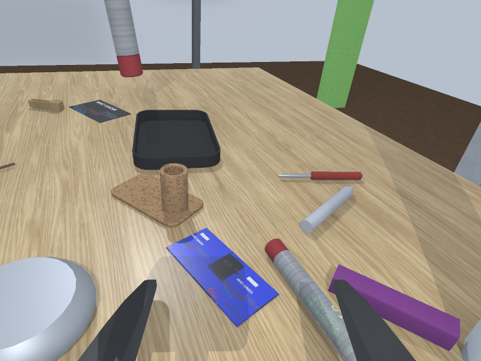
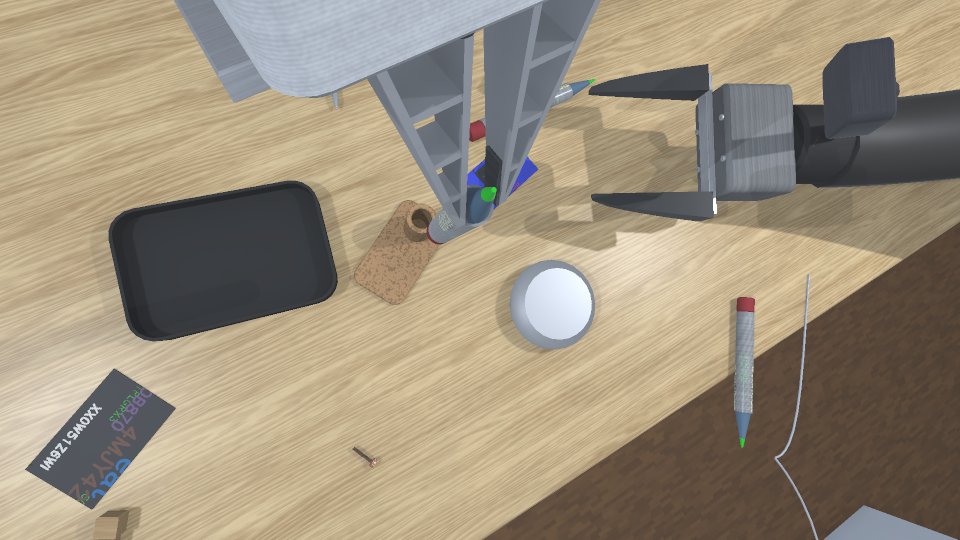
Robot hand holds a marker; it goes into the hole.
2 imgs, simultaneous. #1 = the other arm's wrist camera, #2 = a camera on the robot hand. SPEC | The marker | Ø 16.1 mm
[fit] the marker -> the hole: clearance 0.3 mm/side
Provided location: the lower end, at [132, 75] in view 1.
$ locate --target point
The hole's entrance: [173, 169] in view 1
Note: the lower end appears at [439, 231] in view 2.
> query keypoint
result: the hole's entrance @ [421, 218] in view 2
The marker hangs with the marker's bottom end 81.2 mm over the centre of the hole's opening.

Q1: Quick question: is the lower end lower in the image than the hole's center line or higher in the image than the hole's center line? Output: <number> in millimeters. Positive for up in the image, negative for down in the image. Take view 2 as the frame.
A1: -27.7

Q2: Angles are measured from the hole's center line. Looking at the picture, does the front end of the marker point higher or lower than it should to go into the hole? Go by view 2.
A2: higher

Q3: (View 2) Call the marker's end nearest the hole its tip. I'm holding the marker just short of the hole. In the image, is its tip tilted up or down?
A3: Up

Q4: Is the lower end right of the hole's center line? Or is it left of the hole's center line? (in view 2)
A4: Right

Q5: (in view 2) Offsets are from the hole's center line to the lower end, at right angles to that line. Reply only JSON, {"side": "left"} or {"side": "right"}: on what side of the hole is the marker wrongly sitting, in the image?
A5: {"side": "right"}

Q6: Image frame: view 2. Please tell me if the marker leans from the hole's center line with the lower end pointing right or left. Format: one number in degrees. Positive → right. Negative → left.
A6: 1
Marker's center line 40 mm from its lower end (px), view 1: [119, 14]
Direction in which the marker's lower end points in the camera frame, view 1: [0.03, 0.86, 0.52]
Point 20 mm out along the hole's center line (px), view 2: [424, 212]
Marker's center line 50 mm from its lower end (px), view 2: [450, 223]
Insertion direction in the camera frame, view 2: [-0.22, 0.12, 0.97]
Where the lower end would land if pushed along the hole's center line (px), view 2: [425, 252]
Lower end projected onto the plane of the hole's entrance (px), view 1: [141, 168]

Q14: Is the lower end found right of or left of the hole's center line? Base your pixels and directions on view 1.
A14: Left
